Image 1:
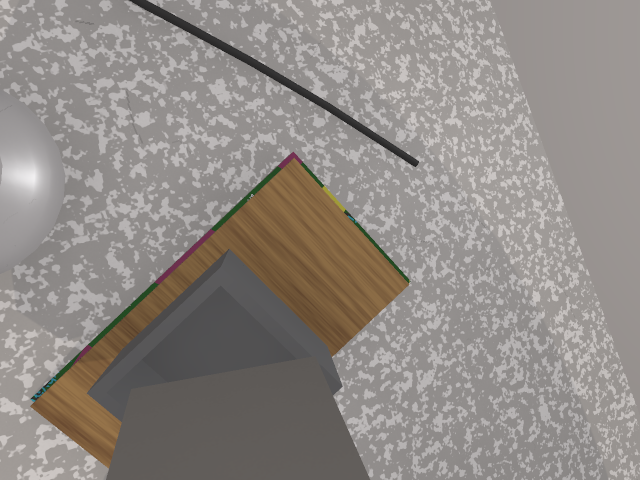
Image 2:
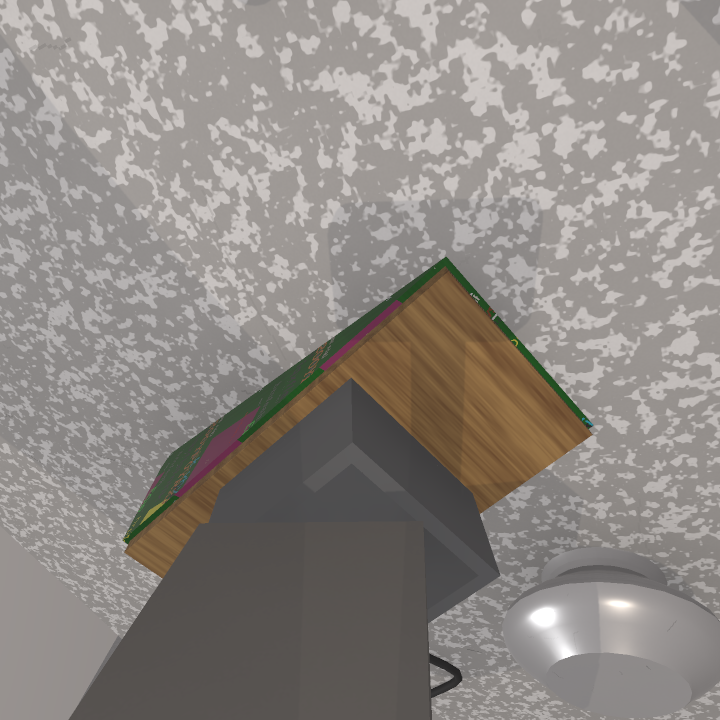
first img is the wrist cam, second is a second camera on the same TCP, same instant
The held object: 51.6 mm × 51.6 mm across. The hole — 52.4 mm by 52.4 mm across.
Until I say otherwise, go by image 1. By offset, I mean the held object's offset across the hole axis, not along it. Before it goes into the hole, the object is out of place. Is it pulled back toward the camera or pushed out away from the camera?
Pushed out

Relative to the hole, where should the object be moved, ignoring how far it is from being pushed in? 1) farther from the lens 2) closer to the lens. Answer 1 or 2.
2

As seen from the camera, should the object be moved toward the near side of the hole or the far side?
near

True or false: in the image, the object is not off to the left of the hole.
True

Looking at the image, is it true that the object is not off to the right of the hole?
No

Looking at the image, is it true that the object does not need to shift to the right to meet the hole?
Yes

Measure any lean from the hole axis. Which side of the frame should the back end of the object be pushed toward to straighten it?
Left

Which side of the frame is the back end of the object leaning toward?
Right

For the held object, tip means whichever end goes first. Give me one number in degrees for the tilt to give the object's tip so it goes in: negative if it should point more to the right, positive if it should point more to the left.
-8°

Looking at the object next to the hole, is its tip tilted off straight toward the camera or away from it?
Its tip is tilted off toward the camera.

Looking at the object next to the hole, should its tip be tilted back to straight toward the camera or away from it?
Its tip should be tilted back away from the camera.
